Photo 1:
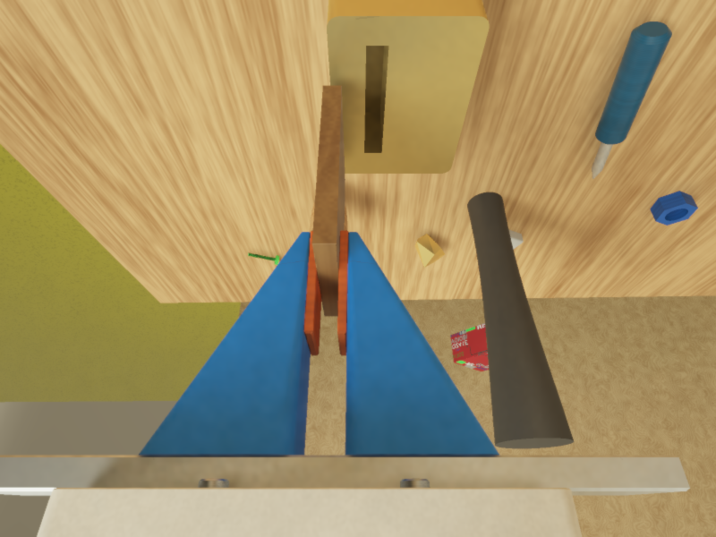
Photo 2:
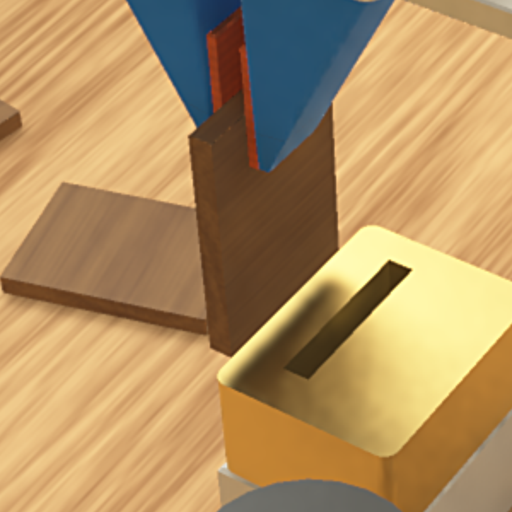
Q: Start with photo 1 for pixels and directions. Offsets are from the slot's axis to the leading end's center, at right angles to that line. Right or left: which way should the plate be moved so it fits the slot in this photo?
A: right
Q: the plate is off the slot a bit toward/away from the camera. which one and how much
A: away, 8.2 mm
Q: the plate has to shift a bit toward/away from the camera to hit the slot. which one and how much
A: toward, 8.2 mm
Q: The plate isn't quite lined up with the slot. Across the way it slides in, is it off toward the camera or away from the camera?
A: away
